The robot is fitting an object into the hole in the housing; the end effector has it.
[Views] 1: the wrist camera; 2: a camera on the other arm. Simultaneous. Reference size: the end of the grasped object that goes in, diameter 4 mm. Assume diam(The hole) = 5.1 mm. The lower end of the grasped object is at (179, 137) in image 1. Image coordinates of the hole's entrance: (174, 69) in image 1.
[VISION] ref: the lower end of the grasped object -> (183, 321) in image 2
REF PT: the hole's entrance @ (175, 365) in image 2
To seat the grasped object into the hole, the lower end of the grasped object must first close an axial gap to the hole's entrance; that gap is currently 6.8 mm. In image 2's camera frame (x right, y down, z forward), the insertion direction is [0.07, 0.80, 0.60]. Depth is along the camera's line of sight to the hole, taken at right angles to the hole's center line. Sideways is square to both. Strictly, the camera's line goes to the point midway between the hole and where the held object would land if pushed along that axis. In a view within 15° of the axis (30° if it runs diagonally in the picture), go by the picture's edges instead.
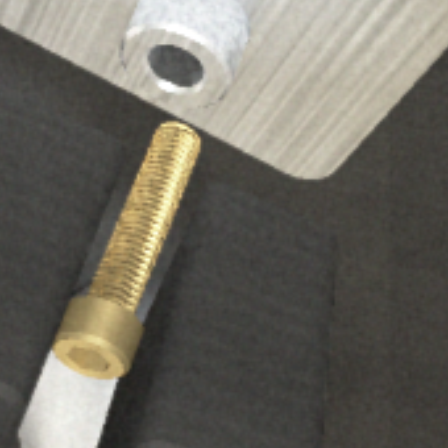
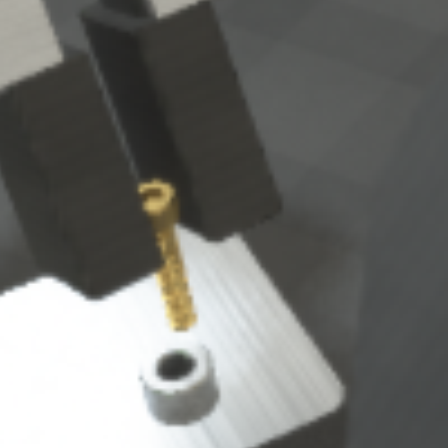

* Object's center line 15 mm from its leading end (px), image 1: (122, 275)
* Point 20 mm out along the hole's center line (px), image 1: (101, 247)
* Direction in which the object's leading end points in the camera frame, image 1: [0.20, -0.82, 0.54]
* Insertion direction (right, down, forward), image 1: [0.19, -0.82, 0.53]
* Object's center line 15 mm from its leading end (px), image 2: (162, 241)
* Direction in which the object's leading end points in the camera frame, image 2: [0.08, 0.79, 0.60]
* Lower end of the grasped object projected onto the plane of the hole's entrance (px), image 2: (190, 356)
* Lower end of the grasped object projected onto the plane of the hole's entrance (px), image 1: (201, 81)
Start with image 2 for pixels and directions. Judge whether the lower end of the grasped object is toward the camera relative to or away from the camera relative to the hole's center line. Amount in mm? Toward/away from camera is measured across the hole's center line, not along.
0.9 mm away
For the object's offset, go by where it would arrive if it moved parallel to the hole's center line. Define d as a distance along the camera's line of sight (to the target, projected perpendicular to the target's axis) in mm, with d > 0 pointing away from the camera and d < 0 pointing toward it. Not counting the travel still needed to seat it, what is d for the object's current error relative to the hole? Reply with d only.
0.9
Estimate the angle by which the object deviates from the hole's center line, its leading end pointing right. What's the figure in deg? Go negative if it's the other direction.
+1
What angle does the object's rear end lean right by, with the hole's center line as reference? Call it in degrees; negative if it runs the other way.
-1
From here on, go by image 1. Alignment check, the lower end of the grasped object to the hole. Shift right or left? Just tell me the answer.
Left
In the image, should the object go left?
Yes
